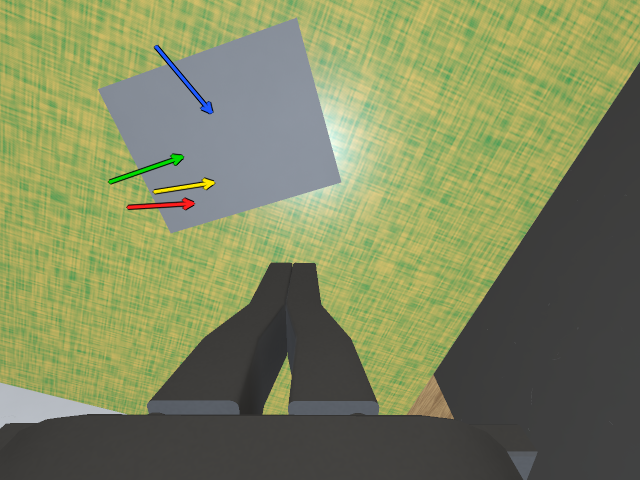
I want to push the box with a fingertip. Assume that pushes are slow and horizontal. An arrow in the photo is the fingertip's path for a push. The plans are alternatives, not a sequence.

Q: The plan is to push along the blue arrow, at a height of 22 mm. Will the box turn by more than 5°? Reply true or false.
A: false

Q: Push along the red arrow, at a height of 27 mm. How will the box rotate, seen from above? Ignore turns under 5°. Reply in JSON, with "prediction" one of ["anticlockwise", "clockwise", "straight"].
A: {"prediction": "anticlockwise"}

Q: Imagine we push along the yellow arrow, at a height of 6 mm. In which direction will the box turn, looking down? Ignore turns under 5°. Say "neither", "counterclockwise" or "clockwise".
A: counterclockwise
